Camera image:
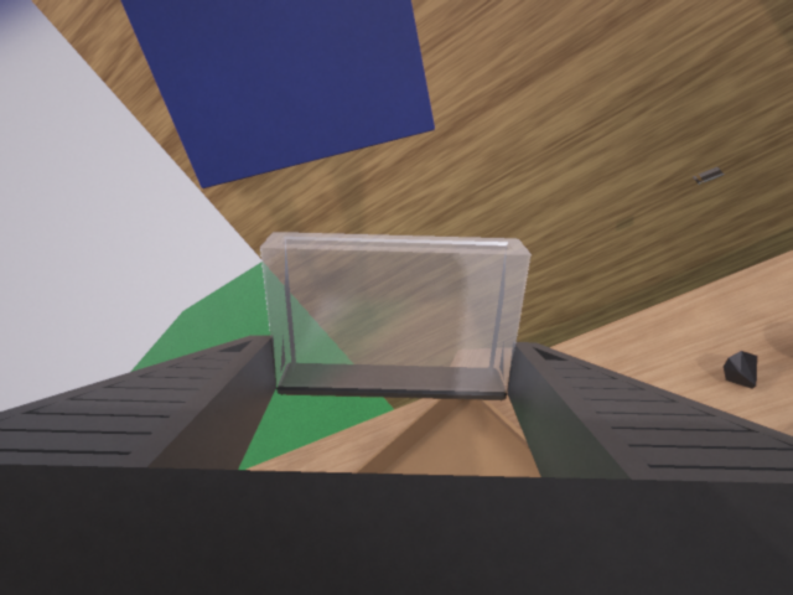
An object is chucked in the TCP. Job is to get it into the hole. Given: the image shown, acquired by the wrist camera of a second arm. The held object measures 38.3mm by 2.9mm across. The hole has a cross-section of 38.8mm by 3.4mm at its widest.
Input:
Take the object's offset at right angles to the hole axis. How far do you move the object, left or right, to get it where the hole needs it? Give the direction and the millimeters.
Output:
12.9 mm right
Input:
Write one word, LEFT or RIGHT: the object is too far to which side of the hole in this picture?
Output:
LEFT
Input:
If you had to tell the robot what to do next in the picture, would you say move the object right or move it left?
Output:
I'd say move it right.
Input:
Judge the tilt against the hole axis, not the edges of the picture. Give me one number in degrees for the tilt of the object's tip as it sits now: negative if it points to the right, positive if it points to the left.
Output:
-15°
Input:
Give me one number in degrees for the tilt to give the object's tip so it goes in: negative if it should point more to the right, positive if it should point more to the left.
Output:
+15°
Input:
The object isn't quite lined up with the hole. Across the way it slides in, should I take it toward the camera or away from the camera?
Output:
toward
